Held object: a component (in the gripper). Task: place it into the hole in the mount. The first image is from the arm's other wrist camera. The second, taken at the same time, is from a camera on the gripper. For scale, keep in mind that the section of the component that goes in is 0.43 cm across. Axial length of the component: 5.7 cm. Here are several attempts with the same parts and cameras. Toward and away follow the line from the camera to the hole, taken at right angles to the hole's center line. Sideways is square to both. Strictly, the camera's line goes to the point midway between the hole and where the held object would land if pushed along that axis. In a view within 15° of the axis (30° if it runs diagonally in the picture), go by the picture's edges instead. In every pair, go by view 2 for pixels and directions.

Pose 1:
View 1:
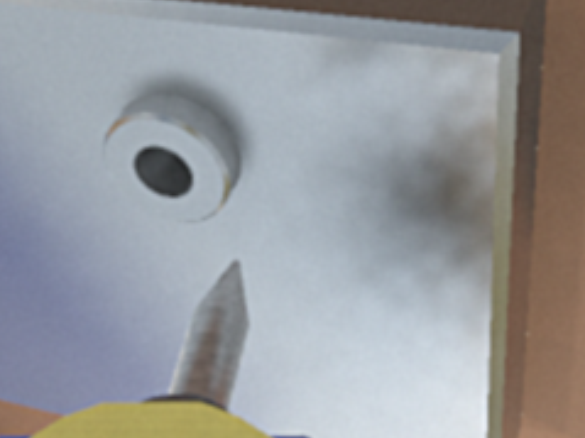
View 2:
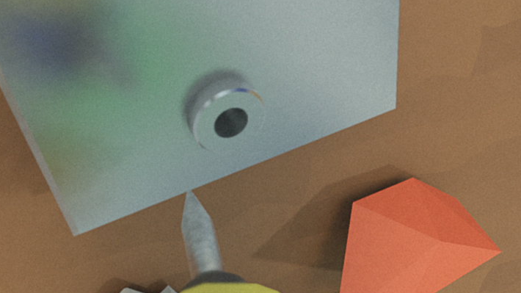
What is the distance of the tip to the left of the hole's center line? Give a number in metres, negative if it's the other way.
0.0104
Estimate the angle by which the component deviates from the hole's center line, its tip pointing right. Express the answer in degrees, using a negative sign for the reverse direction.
10
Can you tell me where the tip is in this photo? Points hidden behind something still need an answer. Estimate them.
x=189, y=191
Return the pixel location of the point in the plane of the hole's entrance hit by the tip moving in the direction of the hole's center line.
x=167, y=149

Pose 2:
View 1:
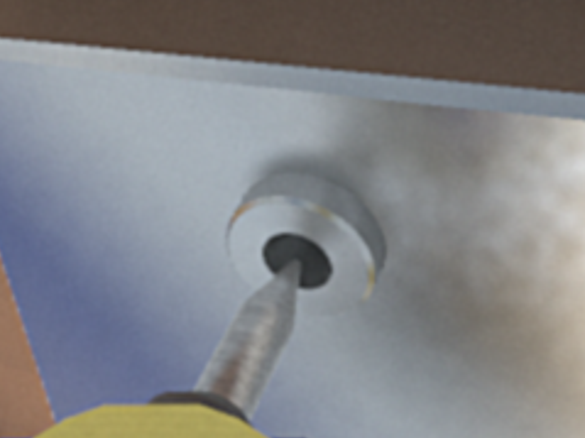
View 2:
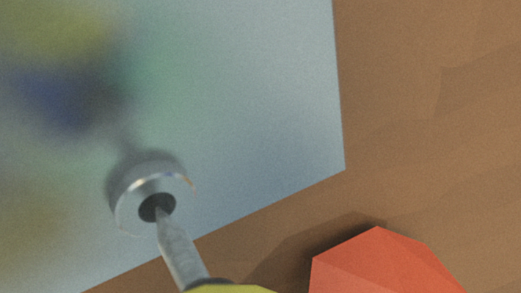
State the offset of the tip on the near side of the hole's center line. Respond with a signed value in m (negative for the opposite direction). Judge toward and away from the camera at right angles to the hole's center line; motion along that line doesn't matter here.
0.0000
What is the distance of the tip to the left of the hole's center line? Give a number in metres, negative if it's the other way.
0.0000
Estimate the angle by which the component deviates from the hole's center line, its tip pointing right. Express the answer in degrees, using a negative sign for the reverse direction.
0
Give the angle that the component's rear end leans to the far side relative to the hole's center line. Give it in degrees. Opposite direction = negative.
0
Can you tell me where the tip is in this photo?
x=157, y=208
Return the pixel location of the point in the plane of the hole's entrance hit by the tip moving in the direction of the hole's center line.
x=157, y=207

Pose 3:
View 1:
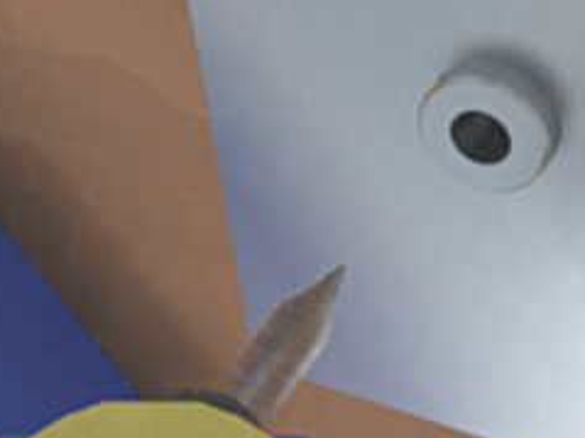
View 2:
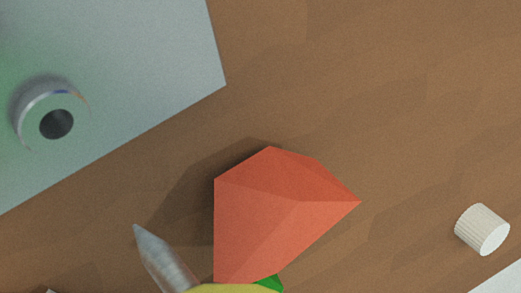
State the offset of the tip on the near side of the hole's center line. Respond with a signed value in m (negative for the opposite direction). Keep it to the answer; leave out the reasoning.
-0.0035
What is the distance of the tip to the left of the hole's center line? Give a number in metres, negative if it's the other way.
-0.0005
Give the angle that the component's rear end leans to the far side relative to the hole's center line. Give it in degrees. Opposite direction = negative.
-2
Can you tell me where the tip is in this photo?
x=134, y=225
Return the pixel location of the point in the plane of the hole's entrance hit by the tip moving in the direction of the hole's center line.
x=69, y=136

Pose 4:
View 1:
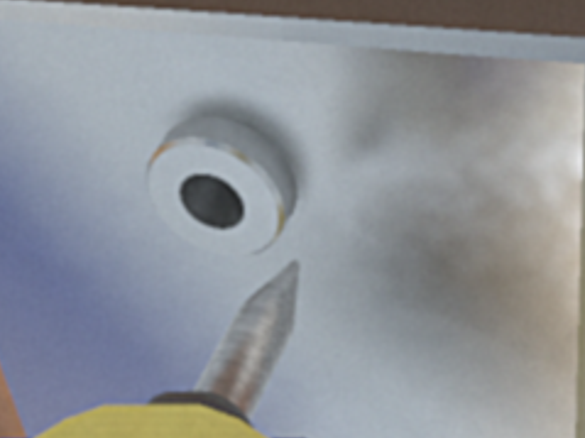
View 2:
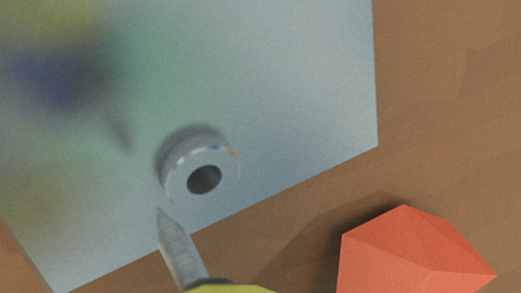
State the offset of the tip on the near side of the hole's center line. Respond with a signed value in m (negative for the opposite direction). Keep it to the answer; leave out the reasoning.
0.0029
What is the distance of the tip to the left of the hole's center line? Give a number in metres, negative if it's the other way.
0.0078
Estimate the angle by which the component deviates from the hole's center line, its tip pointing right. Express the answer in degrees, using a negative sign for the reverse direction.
0
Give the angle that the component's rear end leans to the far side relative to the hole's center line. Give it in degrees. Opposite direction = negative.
0
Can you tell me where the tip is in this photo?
x=157, y=208
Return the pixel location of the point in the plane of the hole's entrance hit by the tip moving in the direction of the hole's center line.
x=150, y=193
